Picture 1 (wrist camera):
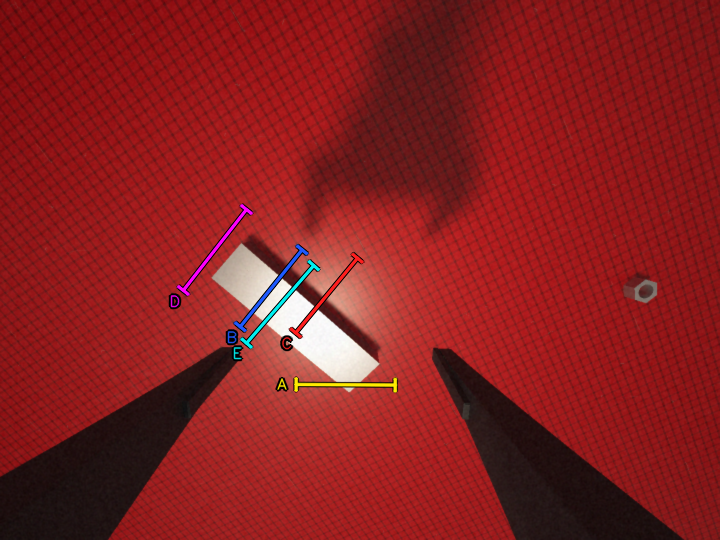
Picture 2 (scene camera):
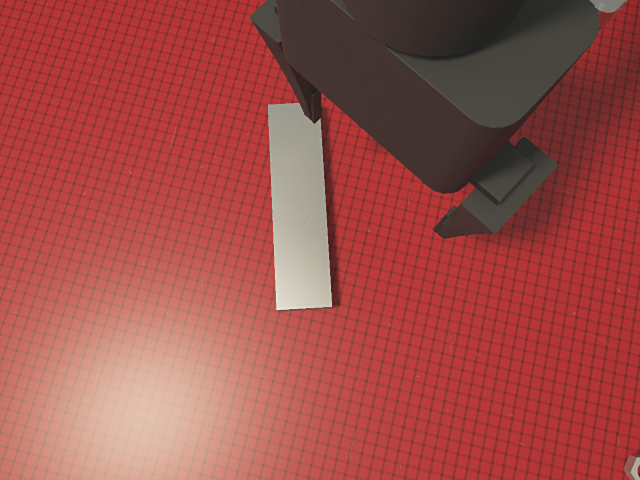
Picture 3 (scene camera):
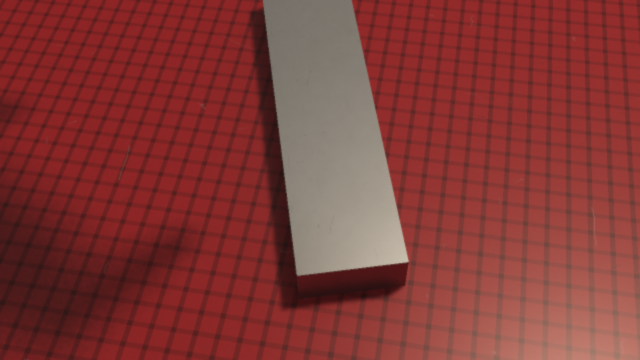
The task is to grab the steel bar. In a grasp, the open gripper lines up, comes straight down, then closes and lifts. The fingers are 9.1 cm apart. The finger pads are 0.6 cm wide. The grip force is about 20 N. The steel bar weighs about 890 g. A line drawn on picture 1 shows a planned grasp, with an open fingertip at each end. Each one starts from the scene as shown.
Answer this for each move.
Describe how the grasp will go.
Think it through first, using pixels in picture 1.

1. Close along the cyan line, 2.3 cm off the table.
Open fingertips: (246, 343) and (313, 265)
Way in: clear.
Between the pads: nothing. They close 0.4 cm short of it.
Answer: The fingers miss it, and close on air.

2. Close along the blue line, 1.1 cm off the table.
Open fingertips: (240, 326) and (302, 249)
Way in: clear.
The fingers overlap it by 0.8 cm from their tips.
Width at the pads: 3.9 cm
Once gripped, the pads press on it about 5° from head-on.
Weight: about 890 g
Center of mass: (300, 318), 3.7 cm horizontally from the middle of where it's gripped
That's more twist than the pads can resist.
Answer: It swings in the fingers, since they grip too far from its center of mass.
